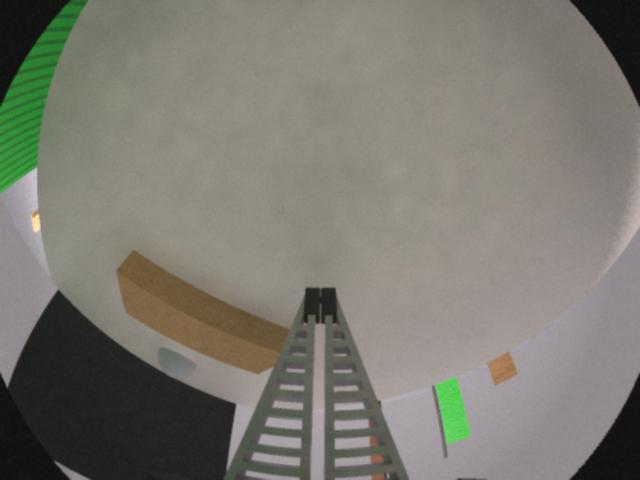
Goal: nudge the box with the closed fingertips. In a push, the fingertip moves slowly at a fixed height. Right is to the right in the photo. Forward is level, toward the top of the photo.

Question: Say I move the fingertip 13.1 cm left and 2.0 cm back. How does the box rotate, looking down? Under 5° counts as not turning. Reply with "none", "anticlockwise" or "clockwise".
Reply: anticlockwise

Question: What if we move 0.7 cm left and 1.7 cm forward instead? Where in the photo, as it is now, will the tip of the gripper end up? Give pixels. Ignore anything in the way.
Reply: (305, 270)

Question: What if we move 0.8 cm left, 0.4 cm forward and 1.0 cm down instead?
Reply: (305, 273)
